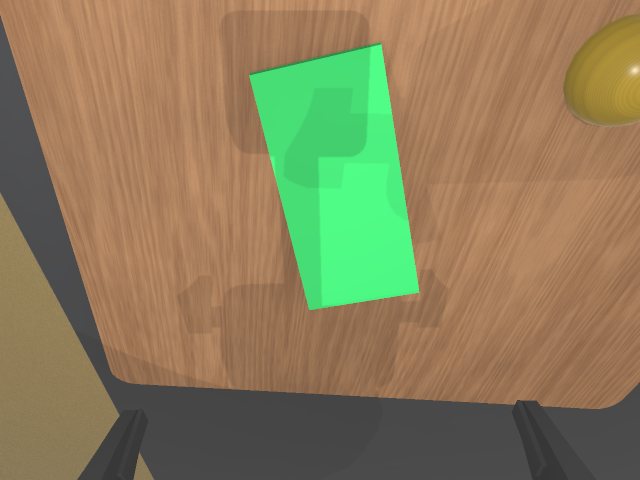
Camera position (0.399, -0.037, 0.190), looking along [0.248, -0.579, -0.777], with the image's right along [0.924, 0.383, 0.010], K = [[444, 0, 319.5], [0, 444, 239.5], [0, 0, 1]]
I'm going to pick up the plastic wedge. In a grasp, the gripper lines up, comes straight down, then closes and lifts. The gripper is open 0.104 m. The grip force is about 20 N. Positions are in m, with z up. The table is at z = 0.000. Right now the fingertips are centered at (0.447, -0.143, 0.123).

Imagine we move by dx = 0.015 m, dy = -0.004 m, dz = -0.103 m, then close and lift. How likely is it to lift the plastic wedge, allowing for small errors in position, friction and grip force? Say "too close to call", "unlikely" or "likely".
too close to call

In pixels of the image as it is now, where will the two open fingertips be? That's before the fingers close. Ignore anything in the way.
(239, 223) and (457, 217)
